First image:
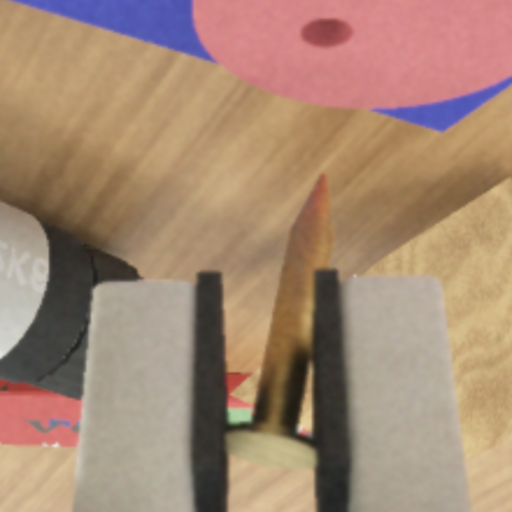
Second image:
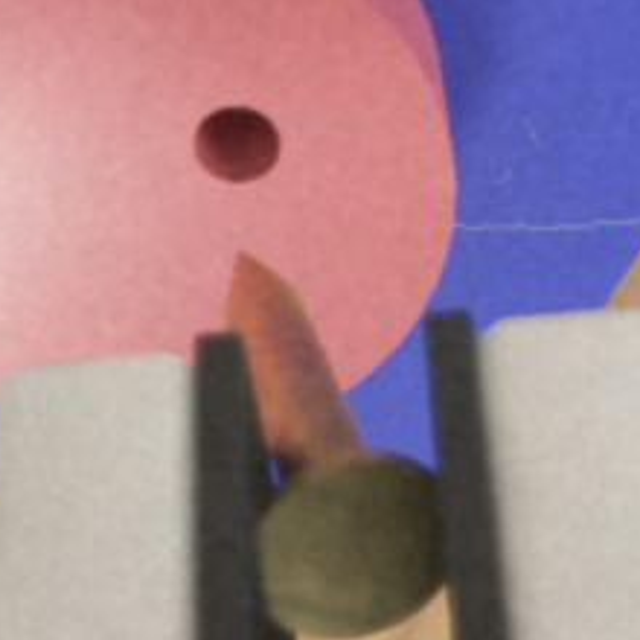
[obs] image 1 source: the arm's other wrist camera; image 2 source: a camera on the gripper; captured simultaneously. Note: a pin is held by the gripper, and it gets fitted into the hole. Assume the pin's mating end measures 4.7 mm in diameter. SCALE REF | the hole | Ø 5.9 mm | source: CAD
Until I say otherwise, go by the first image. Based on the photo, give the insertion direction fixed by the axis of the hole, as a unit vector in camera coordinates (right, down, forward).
[-0.03, -0.86, 0.51]
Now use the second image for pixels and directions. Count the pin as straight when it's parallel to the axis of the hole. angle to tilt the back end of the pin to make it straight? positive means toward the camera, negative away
-3°
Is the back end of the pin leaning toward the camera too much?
Yes
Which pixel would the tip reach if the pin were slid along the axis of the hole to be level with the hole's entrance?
[248, 128]
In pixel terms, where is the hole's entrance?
[237, 144]
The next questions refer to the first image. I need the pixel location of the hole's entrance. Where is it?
[326, 33]
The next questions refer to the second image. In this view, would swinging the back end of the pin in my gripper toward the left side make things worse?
No
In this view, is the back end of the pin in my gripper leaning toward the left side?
No
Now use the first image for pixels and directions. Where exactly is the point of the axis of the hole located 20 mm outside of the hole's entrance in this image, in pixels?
[333, 196]
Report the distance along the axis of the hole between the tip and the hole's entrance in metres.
0.0170 m
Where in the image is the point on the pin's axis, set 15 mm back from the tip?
[297, 307]
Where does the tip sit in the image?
[323, 175]
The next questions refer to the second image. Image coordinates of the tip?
[242, 256]
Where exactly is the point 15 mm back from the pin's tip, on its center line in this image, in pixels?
[292, 387]
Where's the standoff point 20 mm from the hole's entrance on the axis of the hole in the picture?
[227, 301]
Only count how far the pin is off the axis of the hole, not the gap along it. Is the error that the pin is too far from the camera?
No
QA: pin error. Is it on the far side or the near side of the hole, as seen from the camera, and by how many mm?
Near side, 1.3 mm
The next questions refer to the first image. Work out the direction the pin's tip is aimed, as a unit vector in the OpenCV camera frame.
[0.18, -0.85, 0.49]
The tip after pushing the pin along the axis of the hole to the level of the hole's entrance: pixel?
[318, 38]
